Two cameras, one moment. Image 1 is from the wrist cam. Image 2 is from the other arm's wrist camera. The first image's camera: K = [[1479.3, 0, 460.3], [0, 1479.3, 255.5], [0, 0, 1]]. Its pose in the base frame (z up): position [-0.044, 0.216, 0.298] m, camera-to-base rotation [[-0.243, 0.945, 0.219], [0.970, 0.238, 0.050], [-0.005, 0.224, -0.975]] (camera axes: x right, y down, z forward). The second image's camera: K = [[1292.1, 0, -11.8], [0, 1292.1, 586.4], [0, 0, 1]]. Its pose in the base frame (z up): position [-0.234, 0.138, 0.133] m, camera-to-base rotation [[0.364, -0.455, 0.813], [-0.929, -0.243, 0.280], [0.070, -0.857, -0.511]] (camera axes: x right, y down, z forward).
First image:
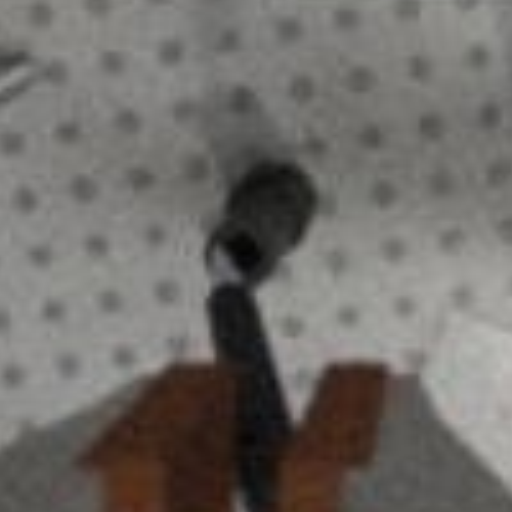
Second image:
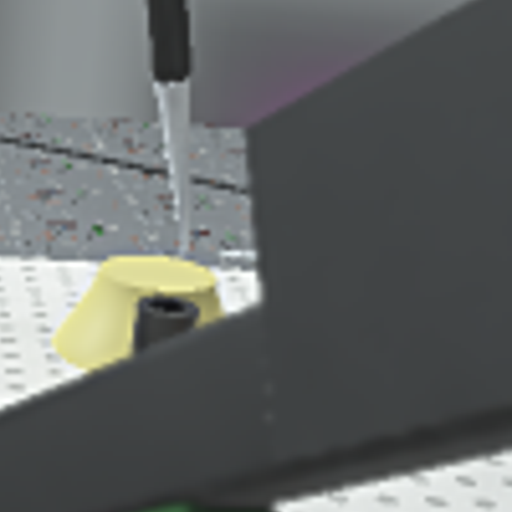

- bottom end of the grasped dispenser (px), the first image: (217, 249)
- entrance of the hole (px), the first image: (240, 255)
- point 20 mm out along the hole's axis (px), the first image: (221, 283)
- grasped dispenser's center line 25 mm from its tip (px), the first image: (227, 290)
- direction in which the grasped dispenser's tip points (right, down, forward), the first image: [-0.22, -0.25, 0.95]
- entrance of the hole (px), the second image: (168, 305)
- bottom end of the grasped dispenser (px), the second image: (186, 252)
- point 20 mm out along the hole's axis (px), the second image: (182, 207)
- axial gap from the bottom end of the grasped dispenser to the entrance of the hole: 12.4 mm
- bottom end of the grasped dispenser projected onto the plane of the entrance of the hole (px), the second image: (177, 312)
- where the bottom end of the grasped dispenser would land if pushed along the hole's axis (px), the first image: (229, 233)

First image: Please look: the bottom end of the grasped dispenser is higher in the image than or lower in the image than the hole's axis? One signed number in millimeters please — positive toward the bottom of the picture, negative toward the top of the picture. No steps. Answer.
-3.8

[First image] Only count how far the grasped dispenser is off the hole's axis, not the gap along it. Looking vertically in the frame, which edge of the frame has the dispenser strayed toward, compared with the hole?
The top edge

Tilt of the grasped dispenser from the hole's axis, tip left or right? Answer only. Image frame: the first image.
left

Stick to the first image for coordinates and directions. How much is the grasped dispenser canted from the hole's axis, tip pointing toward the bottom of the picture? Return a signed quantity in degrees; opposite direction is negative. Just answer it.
-2

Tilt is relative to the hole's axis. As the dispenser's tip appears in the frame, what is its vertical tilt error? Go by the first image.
Tip tilted up

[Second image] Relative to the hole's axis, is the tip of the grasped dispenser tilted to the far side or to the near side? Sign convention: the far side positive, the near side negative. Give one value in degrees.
-1

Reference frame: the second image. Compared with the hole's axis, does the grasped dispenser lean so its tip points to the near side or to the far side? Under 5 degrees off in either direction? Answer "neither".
neither
